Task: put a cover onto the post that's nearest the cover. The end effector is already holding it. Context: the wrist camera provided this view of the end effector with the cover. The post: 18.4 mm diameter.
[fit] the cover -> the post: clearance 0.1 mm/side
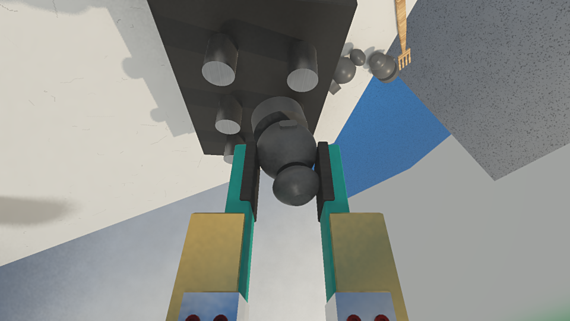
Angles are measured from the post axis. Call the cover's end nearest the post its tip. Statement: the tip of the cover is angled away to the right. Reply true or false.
false
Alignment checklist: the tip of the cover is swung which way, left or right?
left
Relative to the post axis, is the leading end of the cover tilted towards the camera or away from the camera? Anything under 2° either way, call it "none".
Away
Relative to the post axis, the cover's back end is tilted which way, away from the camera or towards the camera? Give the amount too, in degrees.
Towards, 12°
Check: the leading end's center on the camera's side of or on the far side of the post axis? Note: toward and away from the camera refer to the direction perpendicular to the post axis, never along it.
Far side
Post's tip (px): [302, 80]
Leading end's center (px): [277, 118]
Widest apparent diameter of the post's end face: 31 px
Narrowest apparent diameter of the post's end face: 23 px
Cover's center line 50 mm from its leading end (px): [298, 191]
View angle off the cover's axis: 41°
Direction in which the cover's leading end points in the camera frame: [-0.20, -0.74, 0.64]
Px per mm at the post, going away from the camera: 1.3
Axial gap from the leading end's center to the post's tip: 24 mm
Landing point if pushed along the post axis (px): [278, 85]
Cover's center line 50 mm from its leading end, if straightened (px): [274, 204]
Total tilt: 17°
